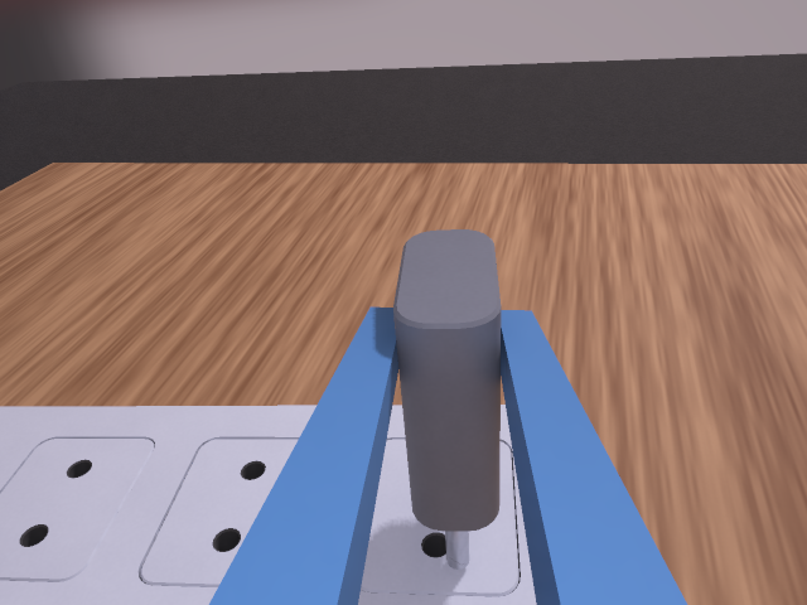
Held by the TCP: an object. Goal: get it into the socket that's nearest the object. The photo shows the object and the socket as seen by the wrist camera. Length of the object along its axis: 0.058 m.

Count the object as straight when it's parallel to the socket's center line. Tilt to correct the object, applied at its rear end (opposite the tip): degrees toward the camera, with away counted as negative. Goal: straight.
1.8°
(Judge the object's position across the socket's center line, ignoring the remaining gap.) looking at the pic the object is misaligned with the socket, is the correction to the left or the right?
to the left
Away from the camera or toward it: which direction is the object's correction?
Away from the camera.
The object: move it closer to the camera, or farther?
Farther
